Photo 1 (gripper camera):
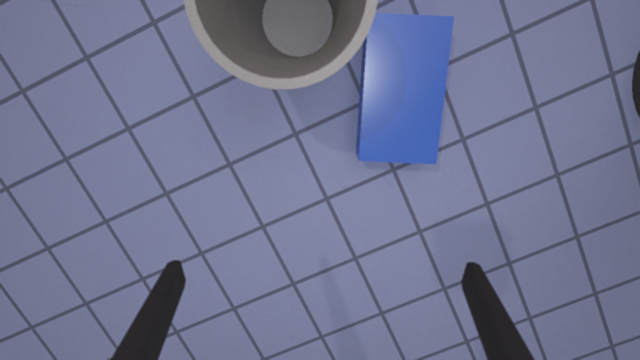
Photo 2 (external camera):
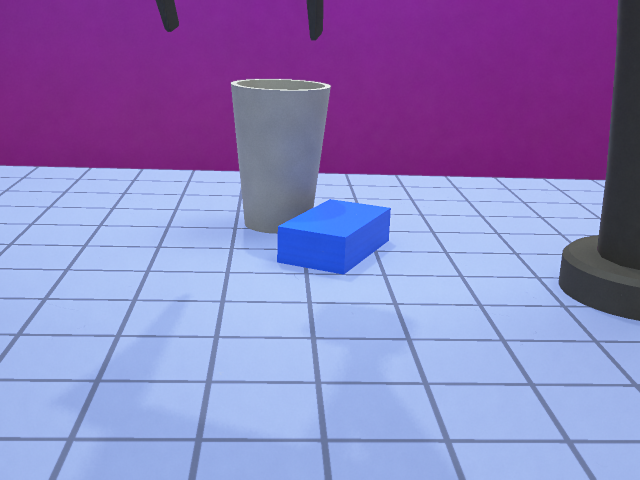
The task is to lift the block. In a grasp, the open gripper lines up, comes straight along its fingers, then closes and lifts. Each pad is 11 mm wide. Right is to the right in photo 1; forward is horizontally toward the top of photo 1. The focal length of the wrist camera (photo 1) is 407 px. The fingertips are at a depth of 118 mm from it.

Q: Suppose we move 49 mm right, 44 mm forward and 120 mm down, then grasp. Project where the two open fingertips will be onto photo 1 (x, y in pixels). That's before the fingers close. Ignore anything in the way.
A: (338, 92) and (487, 93)

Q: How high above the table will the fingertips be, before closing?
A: 6 mm

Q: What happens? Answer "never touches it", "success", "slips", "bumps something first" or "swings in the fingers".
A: success
